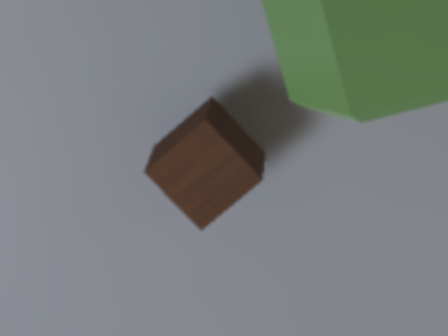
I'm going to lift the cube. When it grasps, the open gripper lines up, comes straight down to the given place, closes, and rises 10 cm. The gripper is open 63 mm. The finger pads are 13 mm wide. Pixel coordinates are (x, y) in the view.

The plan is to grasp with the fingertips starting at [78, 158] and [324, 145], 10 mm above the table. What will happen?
It's held firmly, and lifts cleanly.
